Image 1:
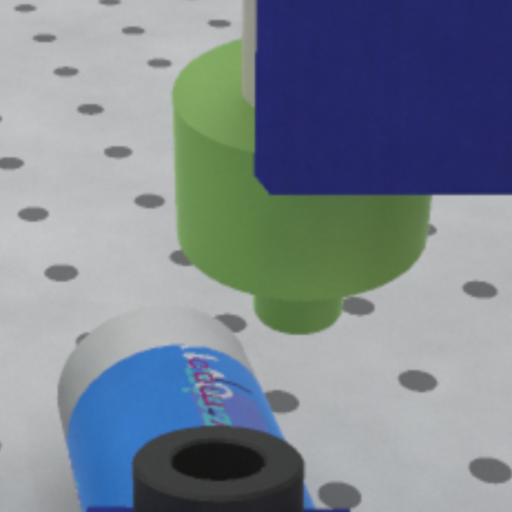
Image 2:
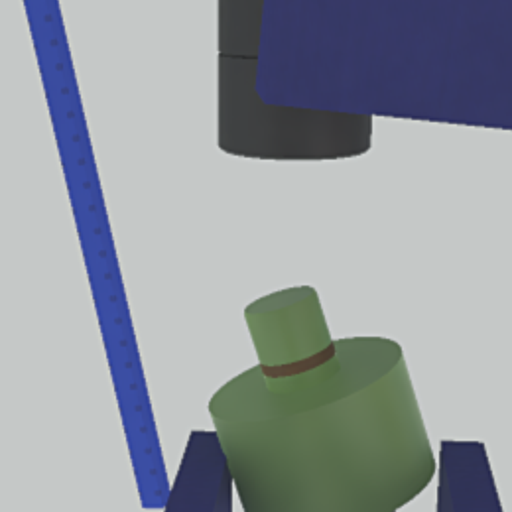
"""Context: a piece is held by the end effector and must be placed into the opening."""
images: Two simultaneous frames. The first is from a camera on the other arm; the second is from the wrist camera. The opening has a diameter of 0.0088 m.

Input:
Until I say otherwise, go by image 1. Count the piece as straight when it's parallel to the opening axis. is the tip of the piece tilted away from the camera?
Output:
yes
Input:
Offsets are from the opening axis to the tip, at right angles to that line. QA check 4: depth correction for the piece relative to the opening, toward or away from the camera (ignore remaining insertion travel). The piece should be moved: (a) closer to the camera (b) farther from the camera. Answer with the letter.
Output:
a
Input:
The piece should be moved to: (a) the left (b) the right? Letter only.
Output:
a
